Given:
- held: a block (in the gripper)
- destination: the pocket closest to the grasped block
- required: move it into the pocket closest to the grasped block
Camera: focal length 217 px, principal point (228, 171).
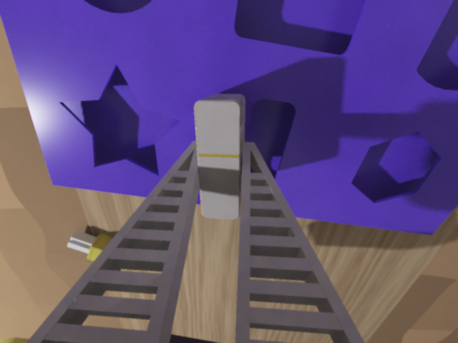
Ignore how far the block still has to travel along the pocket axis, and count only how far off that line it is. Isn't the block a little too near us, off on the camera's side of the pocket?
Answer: Yes
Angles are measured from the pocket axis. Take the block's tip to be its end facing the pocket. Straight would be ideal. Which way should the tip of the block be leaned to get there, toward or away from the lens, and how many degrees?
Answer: Toward the lens, 7°
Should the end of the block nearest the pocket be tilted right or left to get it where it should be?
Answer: left
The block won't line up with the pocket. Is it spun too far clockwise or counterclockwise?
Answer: It's spun 10° too far counterclockwise.
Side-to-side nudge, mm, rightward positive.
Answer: 17 mm
